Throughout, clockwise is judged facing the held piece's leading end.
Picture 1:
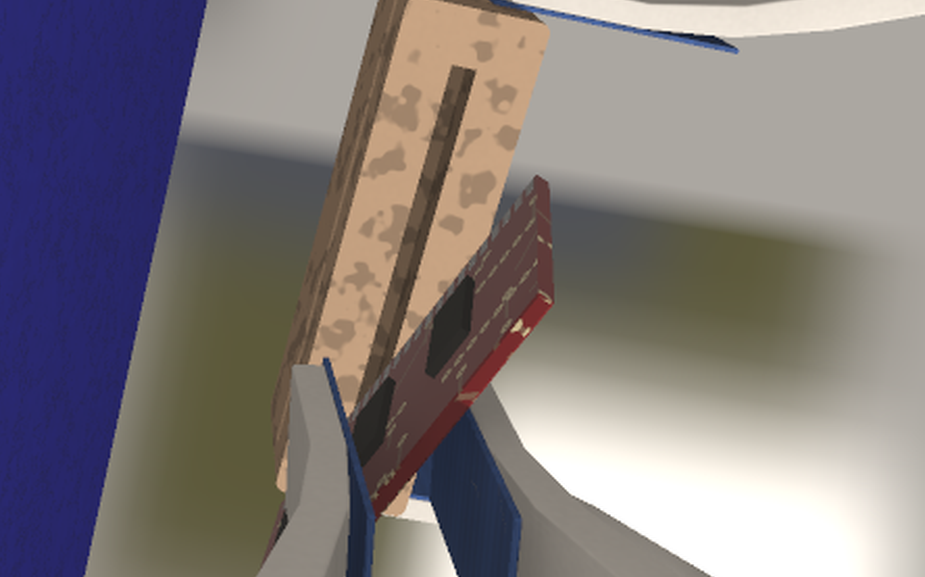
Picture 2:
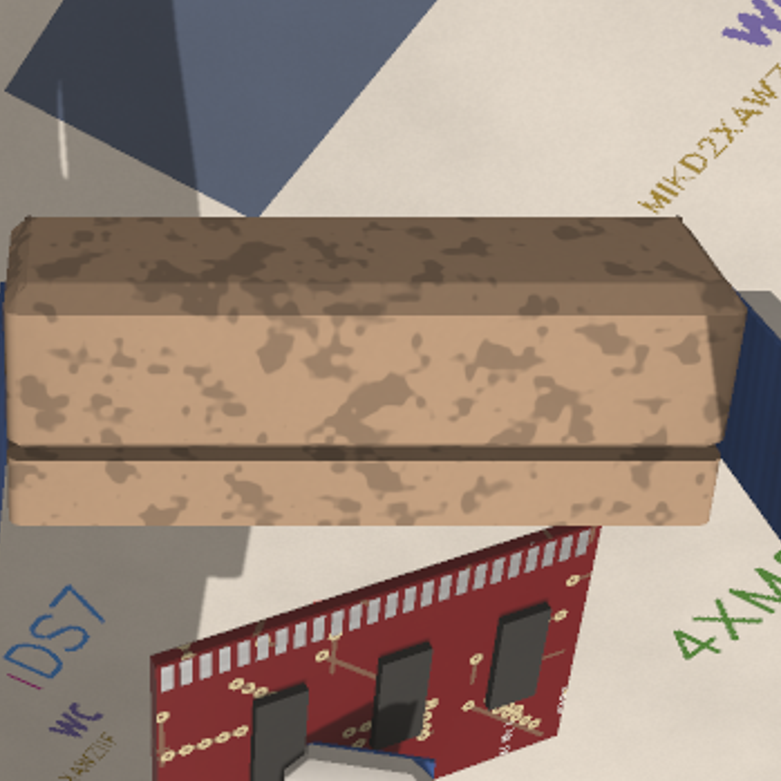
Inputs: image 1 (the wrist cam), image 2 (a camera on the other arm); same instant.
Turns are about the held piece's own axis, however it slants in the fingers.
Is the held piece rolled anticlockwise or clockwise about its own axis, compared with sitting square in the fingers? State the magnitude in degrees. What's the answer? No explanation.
Anticlockwise, 31°
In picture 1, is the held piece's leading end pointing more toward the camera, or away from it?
Away
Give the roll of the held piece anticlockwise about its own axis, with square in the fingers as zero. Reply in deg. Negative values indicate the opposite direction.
+31
